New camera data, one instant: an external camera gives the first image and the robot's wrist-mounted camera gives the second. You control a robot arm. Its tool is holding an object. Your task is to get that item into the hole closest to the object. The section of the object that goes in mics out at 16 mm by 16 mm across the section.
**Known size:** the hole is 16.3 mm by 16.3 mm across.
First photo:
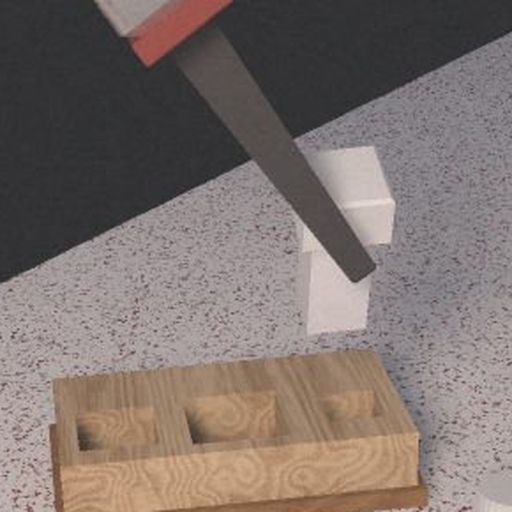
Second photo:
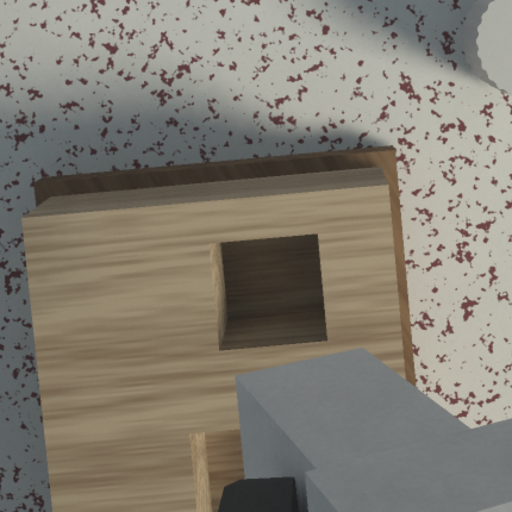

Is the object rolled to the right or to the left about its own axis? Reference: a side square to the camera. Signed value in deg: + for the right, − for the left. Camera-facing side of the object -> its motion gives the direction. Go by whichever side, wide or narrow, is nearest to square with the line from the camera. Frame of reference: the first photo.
14
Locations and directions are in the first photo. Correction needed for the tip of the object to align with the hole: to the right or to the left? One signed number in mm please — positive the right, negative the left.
6
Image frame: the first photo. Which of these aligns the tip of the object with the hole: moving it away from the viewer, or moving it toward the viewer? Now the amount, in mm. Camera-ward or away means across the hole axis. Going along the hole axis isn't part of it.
7 mm away
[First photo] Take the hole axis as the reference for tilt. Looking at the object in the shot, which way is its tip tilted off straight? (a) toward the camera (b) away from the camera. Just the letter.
b
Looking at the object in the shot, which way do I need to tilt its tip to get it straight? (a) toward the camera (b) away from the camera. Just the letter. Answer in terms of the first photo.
a
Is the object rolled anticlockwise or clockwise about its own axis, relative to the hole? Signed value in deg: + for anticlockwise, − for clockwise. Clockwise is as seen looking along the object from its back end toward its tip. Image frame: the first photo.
0
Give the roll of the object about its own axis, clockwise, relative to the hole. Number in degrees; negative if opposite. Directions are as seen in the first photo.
0
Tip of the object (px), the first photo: (330, 311)
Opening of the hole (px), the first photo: (352, 405)
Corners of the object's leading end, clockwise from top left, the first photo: (296, 295), (353, 288), (365, 329), (306, 335)
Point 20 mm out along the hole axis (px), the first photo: (352, 342)
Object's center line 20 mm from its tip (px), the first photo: (334, 258)
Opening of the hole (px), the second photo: (268, 292)
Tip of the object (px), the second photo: (305, 425)
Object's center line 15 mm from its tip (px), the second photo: (353, 477)
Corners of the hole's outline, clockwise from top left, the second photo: (208, 243), (317, 233), (327, 340), (219, 350)
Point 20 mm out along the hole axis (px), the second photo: (261, 334)
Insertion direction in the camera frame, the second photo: [-0.01, -0.05, 1.00]
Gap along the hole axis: 33 mm
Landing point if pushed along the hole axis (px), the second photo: (307, 338)
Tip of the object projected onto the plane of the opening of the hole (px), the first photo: (330, 416)
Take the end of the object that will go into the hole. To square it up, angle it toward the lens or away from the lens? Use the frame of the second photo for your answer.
Toward the lens
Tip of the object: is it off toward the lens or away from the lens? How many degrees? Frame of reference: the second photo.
Away from the lens, 3°
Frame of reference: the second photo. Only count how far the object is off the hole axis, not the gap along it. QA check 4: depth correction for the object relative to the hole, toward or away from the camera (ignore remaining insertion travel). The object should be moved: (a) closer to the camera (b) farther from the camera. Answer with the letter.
a
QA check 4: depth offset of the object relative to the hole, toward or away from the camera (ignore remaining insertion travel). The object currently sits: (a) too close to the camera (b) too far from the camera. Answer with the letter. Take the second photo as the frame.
b
